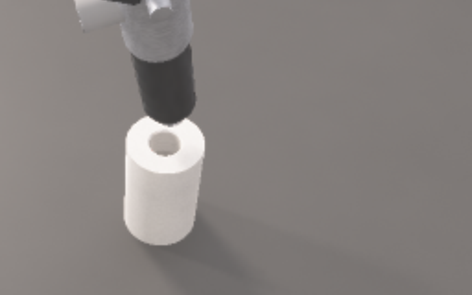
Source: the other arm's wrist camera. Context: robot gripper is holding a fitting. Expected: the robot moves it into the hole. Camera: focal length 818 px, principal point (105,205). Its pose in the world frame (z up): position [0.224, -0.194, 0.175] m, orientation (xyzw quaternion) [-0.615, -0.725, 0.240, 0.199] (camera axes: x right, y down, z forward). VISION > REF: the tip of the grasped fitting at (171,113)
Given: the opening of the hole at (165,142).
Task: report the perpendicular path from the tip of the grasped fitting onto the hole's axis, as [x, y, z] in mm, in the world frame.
[3.8, -0.6, 0.0]

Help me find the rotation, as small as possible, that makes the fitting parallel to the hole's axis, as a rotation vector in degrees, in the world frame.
[-5, -19, 0]

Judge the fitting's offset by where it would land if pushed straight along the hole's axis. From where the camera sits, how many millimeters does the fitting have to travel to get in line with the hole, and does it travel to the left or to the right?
0.8 mm, to the left

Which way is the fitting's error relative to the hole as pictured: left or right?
Right

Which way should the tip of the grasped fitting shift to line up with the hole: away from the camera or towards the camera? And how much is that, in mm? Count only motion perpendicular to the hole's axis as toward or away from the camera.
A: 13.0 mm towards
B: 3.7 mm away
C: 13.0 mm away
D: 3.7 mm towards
D

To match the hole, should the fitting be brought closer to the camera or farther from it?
Closer

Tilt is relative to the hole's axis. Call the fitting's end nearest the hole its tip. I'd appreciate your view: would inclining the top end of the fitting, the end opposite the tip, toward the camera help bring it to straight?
No

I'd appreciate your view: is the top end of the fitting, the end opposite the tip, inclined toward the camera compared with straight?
Yes

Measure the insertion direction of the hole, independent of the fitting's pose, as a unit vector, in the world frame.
[0.00, 0.00, -1.00]

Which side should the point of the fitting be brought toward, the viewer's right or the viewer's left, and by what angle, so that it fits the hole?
The viewer's left, 6°

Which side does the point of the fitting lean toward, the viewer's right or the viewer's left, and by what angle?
The viewer's right, 6°

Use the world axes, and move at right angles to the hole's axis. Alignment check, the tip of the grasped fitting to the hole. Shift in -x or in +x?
+x

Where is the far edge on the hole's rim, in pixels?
(166,130)

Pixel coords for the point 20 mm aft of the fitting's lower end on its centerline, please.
(165,76)

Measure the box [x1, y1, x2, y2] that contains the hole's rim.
[149, 130, 181, 155]

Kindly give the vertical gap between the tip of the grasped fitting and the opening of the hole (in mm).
6.9

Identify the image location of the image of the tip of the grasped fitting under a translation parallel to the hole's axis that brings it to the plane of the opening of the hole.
(169,132)
